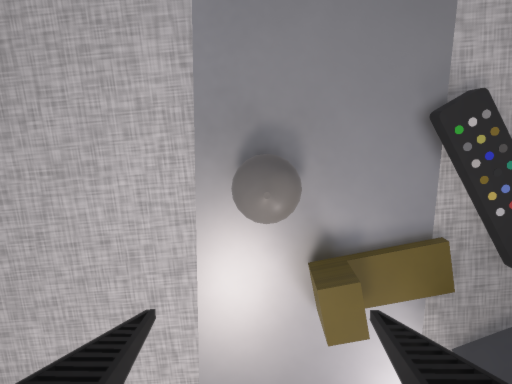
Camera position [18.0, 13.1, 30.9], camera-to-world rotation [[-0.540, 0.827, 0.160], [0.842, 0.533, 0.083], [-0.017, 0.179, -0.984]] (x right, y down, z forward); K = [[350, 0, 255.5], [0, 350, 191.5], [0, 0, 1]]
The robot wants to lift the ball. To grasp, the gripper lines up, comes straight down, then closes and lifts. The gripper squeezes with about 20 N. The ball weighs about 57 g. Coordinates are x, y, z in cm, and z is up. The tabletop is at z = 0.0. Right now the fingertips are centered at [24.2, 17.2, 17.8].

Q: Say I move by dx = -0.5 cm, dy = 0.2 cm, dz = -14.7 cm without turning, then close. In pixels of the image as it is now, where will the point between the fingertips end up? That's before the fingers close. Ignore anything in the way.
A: [267, 216]

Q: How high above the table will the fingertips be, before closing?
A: 3.0 cm

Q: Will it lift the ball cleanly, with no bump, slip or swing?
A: No.

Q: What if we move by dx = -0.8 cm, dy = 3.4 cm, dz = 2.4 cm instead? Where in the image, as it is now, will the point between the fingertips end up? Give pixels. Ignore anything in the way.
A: [358, 383]

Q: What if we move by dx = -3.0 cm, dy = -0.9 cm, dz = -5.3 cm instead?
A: [277, 212]

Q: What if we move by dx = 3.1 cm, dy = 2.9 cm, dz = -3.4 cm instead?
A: [276, 353]

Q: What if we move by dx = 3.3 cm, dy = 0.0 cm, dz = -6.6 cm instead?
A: [232, 299]

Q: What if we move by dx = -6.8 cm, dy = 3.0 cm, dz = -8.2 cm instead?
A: [363, 184]

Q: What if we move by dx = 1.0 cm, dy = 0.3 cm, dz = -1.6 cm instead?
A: [255, 315]

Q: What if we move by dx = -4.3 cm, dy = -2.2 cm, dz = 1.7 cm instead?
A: [275, 209]
